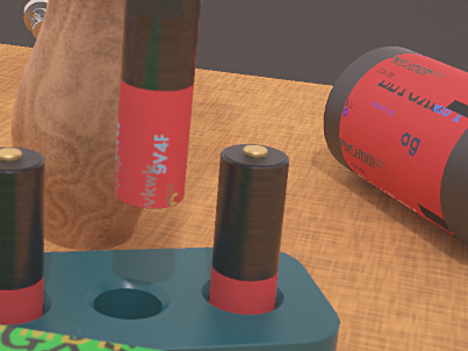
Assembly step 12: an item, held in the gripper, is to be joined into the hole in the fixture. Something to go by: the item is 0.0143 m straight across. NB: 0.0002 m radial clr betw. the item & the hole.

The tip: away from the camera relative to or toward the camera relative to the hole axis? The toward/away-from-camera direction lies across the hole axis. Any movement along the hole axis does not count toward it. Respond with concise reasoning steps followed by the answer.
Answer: Tip at (148, 194), hole at (128, 298)
Gap along the axis ≈ 25.3 mm
Pushed straight in, it lands at (142, 306)
Its miss has a component of 7.3 px toward the camera
Scale that way ≈ 2.31 px/mm
Offset = 7.3 / 2.31 = 3.2 mm
Answer: Toward
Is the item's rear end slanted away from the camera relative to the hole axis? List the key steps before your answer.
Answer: Tip at (148, 194)
30 mm back along its center line: (159, 51)
If it were straight, that would be at (156, 49)
The difference has a component of 1.4 px toward the camera
At about 1.27 px/mm, that's 1.4 / 1.27 = 1.1 mm
Its rear end leans asin(1.1 / 30) = 2° that way, so its tip points away from the camera
Answer: No
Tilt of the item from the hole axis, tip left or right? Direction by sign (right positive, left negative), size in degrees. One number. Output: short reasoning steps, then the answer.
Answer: Tip at (148, 194)
30 mm back along its center line: (159, 51)
If it were straight, that would be at (156, 49)
The difference has a component of 2.9 px right
At about 5.23 px/mm, that's 2.9 / 5.23 = 0.6 mm
Its rear end leans asin(0.6 / 30) = 1° that way, so its tip points left
Answer: -1
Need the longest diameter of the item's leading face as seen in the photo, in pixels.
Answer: 71 px
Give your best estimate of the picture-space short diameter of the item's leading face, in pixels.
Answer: 29 px
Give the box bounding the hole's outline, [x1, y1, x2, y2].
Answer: [93, 281, 162, 315]
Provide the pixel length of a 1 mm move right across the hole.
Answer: 4.7
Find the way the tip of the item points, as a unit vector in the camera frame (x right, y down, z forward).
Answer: [-0.06, 0.93, 0.36]
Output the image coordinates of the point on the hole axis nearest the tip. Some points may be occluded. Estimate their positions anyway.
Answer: (133, 187)
